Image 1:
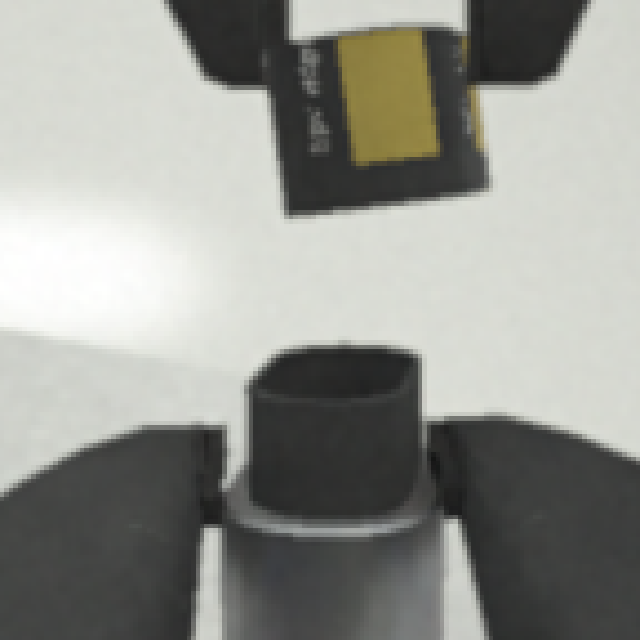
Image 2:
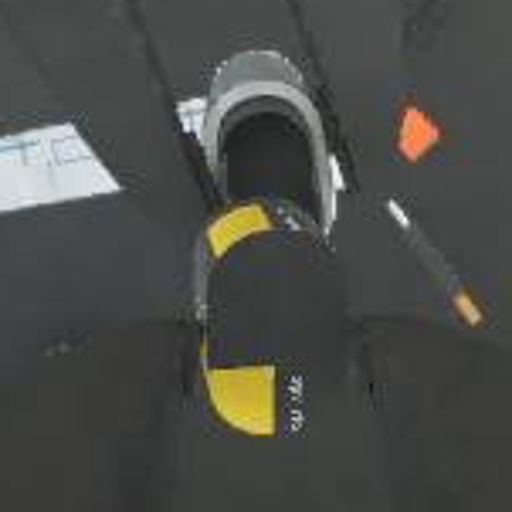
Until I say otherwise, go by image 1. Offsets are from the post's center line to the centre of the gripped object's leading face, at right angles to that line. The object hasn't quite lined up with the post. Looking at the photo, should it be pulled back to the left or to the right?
It should be pulled back to the left.

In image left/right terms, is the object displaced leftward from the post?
No

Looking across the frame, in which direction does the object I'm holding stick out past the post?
To the right.

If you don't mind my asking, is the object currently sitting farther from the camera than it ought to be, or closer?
farther

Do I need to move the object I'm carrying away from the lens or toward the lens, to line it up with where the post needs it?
I need to move it toward the lens.

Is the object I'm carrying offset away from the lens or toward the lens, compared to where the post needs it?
It's offset away from the lens.

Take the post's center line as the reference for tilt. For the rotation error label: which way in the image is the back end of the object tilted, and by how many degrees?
Left, 7°

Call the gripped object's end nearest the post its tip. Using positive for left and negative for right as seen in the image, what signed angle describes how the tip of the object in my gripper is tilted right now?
-7°

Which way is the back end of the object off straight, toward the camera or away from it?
Away from the camera, by 5°.
